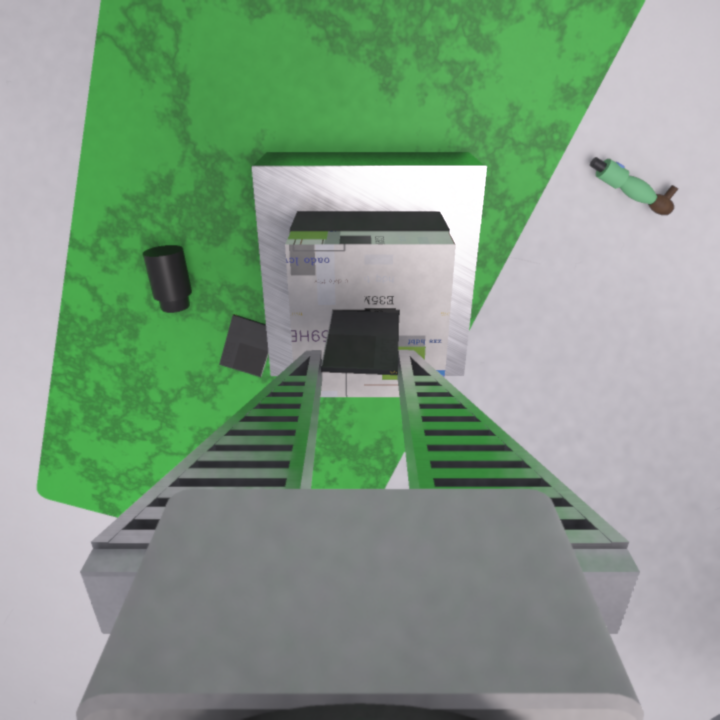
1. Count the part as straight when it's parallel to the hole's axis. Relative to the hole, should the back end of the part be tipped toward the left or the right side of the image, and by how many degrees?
Toward the right side, 4.3 degrees
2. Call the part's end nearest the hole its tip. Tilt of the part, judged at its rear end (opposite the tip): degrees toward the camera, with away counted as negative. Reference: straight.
-10.4°
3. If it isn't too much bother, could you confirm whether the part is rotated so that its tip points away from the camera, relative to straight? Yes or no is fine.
No
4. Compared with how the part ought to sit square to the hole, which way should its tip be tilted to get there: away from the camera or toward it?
Away from the camera
